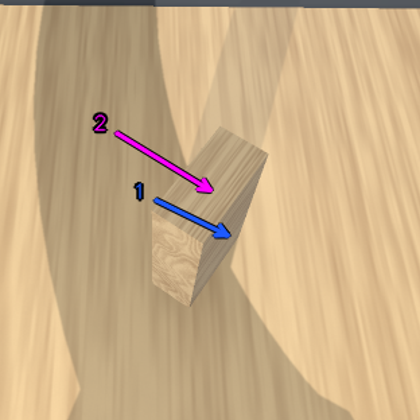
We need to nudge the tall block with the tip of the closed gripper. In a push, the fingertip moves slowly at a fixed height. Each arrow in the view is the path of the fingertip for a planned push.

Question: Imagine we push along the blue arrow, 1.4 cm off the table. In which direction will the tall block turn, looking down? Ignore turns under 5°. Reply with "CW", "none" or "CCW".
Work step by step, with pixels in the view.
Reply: The push goes from (156, 200) to (227, 235).
In the view, it goes mostly right.
The center of mass is at (203, 226). Projected to the push's height, it's at (198, 248).
The push's line passes above the center of mass.
Pushing right, above the center of mass, turns it clockwise.
Answer: CW
